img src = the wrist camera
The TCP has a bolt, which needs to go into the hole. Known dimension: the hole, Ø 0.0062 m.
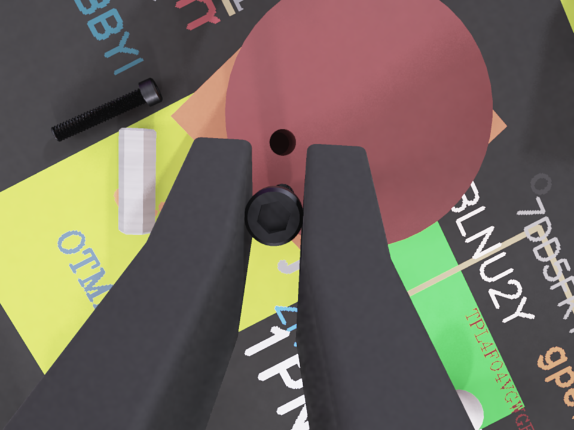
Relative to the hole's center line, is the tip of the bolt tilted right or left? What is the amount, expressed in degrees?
Right, 5°
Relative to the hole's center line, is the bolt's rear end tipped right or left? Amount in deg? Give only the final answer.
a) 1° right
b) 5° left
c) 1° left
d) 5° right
b
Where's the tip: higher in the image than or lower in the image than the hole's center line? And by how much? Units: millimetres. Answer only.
Lower, 12.4 mm
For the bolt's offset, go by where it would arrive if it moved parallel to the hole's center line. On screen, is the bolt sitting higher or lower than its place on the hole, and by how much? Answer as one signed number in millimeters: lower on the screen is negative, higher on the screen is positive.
-12.4 mm
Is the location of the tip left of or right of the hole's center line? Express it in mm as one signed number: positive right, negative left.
-0.2
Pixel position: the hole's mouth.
x=282, y=142
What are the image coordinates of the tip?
x=282, y=196
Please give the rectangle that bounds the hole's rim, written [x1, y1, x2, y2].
[269, 128, 296, 155]
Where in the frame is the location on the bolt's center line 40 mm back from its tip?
x=273, y=217
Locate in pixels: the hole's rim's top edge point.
x=282, y=128
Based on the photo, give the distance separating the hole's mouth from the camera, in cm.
12.3 cm
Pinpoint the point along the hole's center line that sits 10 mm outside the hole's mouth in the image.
x=285, y=141
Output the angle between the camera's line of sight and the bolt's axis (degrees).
5°
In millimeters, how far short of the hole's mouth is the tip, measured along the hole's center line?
Can't tell exactly from nearly end-on: about 0 to 8 mm. A look from the side would help.
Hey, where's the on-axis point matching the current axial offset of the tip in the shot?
x=283, y=142
